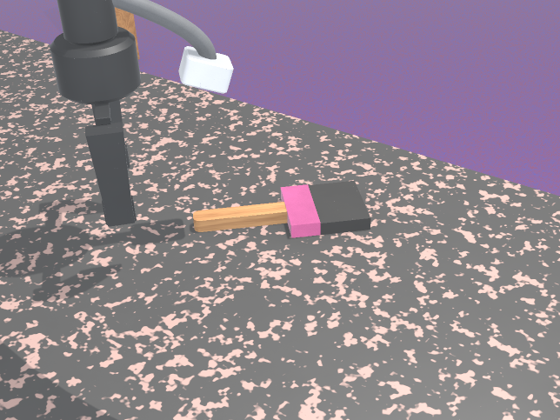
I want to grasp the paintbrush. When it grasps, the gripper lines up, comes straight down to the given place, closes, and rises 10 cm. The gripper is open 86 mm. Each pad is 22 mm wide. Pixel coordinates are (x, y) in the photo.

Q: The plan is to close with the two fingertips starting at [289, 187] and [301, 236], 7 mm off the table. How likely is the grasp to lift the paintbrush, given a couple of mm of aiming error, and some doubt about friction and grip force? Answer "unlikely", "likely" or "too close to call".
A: likely
